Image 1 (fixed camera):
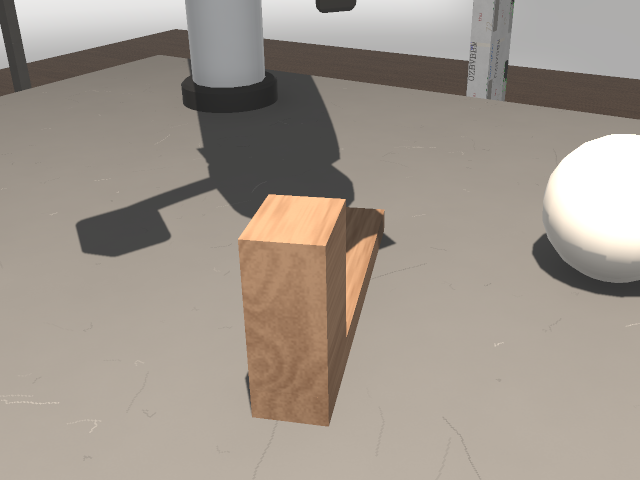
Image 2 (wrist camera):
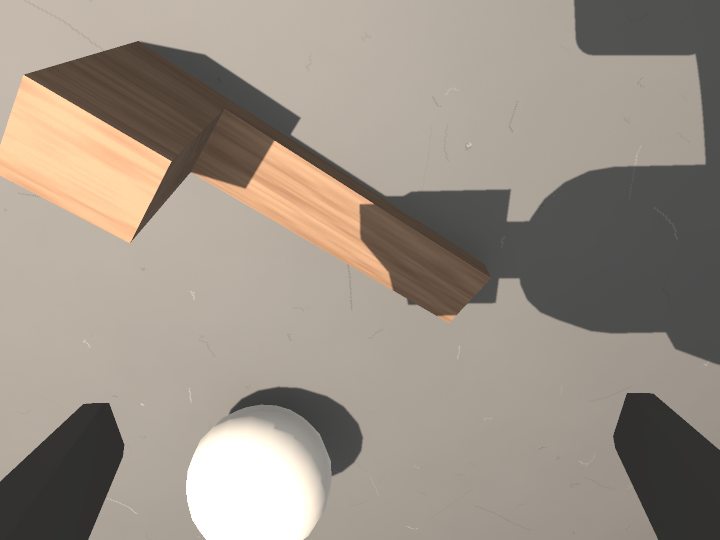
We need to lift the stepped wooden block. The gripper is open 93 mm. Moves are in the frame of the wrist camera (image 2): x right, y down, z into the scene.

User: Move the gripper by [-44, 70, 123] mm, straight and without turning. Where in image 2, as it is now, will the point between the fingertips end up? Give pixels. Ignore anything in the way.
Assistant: [258, 500]

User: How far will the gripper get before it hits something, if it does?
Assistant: All the way
